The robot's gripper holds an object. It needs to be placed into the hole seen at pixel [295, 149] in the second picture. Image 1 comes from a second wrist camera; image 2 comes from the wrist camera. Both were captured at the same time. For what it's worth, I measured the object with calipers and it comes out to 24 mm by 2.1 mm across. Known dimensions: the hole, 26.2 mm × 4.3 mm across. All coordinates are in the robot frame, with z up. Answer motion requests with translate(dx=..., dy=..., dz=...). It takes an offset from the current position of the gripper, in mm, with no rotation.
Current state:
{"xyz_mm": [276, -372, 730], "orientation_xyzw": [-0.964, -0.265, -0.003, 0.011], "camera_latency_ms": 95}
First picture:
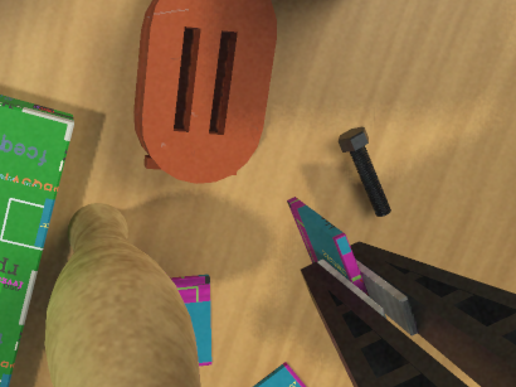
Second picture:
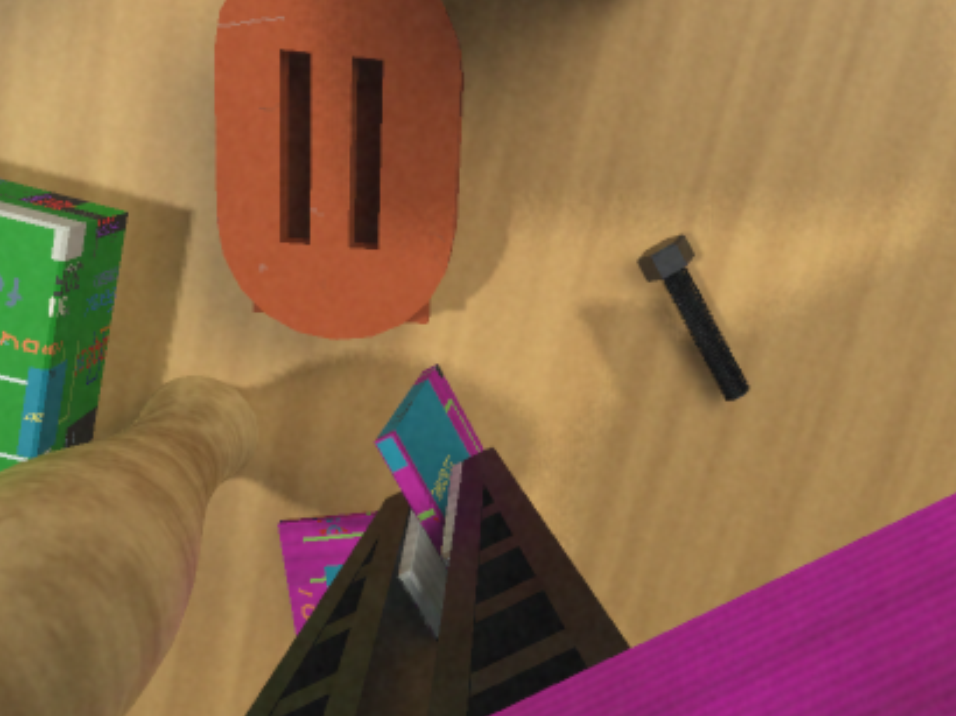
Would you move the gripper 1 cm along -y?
translate(dx=0, dy=-10, dz=0)

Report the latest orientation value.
[-0.964, -0.265, -0.003, 0.011]
